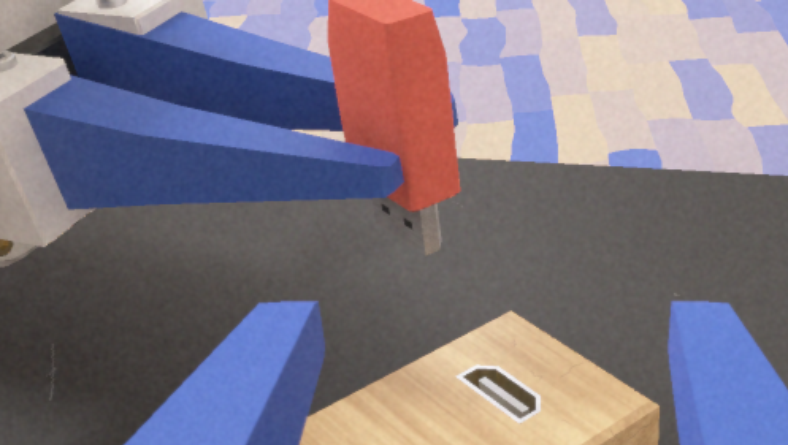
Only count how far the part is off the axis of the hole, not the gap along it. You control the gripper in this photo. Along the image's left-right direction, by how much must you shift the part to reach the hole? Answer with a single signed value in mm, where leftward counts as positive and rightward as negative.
-11.5 mm
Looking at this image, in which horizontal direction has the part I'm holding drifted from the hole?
To the left.
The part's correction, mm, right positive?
11.5 mm
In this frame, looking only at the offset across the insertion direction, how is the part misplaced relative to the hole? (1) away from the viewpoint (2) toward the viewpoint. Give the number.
1
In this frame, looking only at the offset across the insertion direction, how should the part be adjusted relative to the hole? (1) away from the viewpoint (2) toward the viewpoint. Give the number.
2
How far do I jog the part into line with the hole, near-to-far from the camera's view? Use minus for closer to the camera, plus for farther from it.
-15.9 mm
